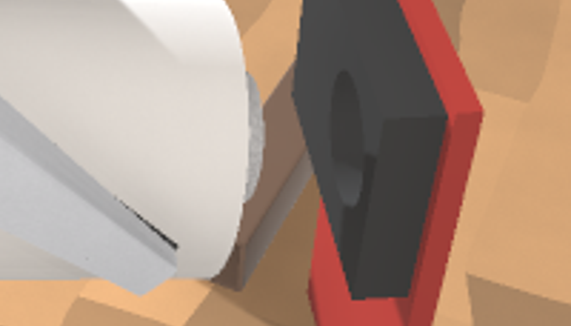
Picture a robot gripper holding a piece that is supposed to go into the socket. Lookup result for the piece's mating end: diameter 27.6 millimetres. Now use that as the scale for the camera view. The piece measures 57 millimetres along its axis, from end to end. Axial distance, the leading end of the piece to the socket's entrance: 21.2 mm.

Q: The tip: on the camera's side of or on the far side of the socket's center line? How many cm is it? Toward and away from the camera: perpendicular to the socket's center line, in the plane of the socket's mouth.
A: Hard to tell from this view: somewhere between 0.50 cm to the camera's side and 0.60 cm to the far side. I'd look again from closer, or from another side.
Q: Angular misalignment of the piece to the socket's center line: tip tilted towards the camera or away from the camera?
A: Away
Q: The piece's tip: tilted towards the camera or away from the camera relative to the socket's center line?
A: Away
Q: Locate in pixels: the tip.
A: (243, 137)
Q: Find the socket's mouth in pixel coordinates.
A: (346, 138)
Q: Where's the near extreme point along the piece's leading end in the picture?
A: (263, 136)
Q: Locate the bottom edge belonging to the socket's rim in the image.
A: (349, 207)
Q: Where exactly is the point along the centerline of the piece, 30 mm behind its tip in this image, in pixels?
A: (95, 134)
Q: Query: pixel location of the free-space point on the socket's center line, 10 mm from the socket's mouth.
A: (297, 141)
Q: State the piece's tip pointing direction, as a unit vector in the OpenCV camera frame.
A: [0.98, 0.01, 0.22]
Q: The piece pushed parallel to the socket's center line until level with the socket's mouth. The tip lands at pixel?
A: (347, 131)
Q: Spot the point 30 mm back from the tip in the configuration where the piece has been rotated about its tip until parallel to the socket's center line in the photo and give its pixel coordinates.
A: (93, 144)
